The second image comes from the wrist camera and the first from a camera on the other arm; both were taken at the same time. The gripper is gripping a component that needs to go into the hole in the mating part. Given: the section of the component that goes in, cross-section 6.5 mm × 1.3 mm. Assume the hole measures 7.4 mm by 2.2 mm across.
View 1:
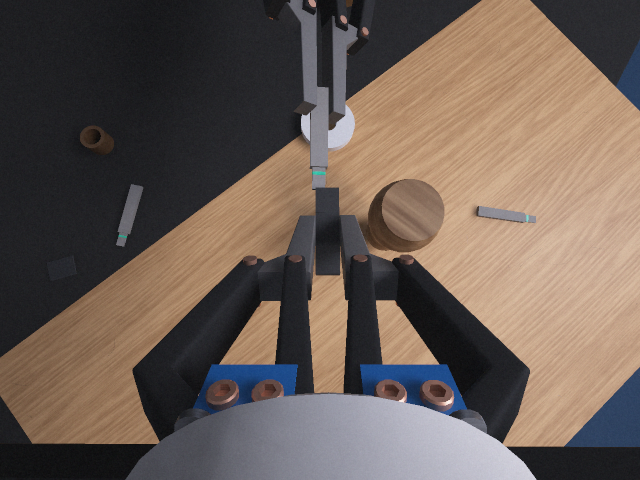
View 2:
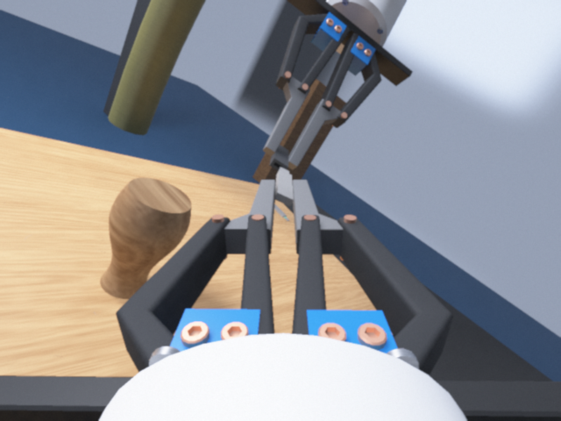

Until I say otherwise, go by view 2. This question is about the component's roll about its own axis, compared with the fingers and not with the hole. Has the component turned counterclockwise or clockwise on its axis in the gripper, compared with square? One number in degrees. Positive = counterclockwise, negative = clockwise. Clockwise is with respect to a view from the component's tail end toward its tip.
-26

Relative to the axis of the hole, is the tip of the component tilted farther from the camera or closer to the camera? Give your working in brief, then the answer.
If it were straight, the component would be seen about 19° from end-on
It's seen about 16° from end-on
Its tail end leans 19 - 16 = 3° closer to the camera, so its tip points farther from the camera
=> farther

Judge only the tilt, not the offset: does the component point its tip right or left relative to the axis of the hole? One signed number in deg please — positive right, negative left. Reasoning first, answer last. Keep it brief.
Tip at (284, 169)
50 mm back along its center line: (283, 196)
If it were straight, that would be at (282, 200)
The difference has a component of 1.3 px right
At about 1.9 px/mm, that's 1.3 / 1.9 = 0.7 mm
Its tail end leans asin(0.7 / 50) = 1° that way, so its tip points left
=> -1

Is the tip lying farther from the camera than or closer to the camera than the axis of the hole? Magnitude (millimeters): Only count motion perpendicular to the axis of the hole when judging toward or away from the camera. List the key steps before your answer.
View 2: tip at (284, 169), hole at (278, 166)
View 1: tip at (318, 189), hole at (327, 189)
Let g be the gap along the axis, d the offset away from view 2's camera, and s the offset to the right in view 2
s ≈ 3.8 mm
In view 2 it looks 1.9 mm out along the axis: 0.31 g + 0.95 d - 0.03 s = 1.9
In view 1 it looks 0.2 mm out along the axis: 0.93 g - 0.32 d + 0.17 s = 0.2
Solving: g = 0.2 mm, d = 2.0 mm
=> farther, 2.0 mm
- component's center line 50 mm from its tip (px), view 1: (319, 97)
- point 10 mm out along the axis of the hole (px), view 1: (327, 171)
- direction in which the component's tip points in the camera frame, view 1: [-0.01, 0.98, -0.18]
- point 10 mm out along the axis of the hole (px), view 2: (278, 171)
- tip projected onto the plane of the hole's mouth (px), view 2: (284, 169)
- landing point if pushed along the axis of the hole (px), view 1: (318, 190)

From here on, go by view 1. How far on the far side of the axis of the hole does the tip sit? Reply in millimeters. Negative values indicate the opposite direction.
0.1
